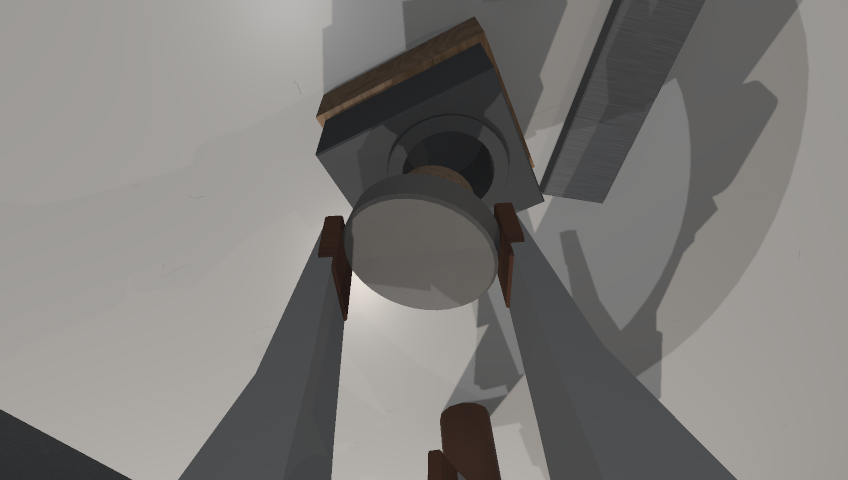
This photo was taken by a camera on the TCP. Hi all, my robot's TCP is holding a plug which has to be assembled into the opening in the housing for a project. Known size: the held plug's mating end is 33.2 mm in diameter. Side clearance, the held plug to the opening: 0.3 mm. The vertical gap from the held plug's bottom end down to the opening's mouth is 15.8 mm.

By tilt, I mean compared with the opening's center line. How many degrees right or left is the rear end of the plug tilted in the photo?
15° left.
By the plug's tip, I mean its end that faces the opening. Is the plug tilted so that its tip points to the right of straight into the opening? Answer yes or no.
yes
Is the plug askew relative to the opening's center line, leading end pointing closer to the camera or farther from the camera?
closer
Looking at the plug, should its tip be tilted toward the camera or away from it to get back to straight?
away
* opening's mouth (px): (448, 174)
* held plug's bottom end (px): (436, 198)
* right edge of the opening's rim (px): (494, 166)
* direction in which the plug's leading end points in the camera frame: [0.19, -0.66, 0.72]
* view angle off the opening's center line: 30°
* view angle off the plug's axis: 38°
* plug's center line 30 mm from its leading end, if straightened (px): (444, 253)
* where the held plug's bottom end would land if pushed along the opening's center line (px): (433, 175)
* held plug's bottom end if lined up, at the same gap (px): (452, 197)
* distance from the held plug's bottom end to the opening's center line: 5.6 mm
